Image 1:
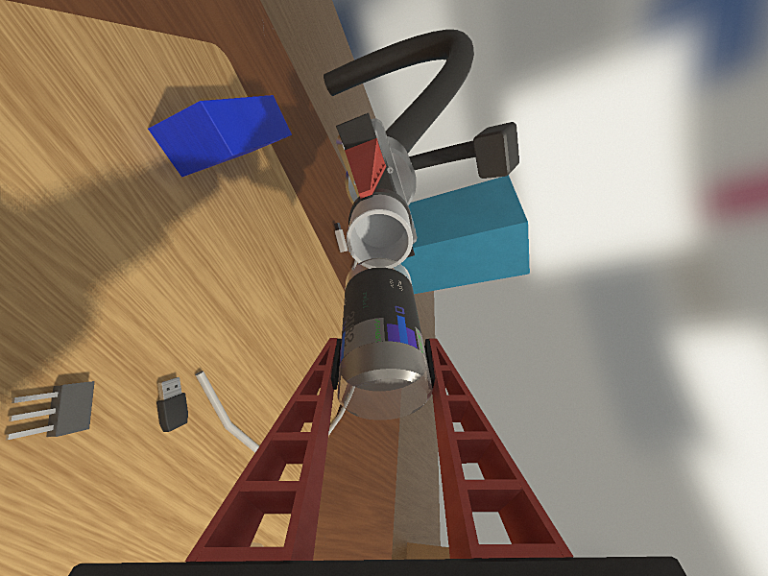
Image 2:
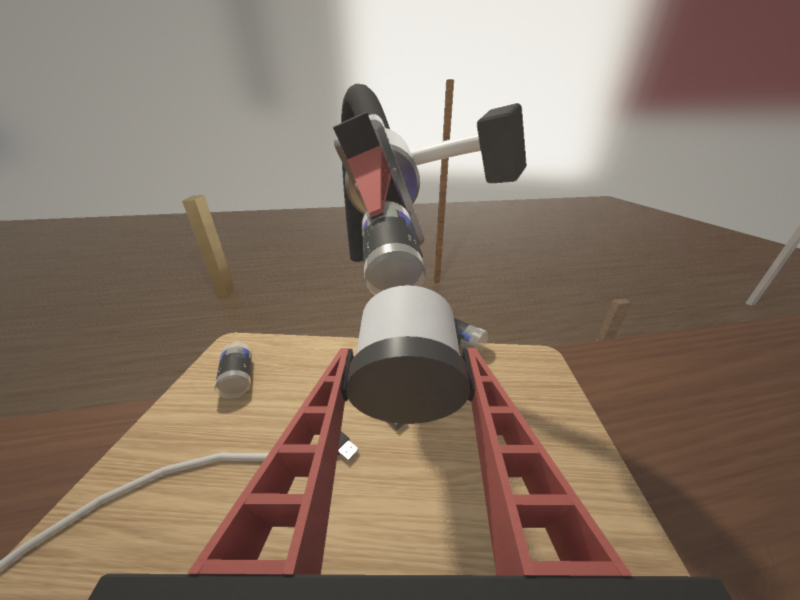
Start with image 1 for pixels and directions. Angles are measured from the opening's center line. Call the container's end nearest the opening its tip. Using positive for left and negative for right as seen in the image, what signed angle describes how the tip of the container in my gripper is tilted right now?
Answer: 3°

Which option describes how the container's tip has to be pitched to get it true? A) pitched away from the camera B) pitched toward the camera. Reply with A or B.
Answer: A

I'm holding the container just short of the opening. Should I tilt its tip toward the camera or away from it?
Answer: Away from the camera.

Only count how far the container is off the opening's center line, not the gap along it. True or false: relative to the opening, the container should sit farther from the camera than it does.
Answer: False

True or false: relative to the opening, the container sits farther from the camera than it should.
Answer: True
